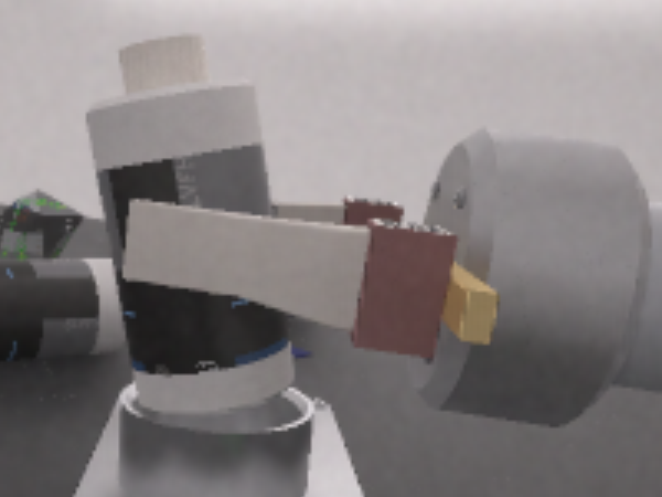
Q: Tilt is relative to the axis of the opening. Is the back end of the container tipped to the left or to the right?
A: left
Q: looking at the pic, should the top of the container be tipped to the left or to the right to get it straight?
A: right
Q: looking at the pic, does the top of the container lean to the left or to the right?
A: left
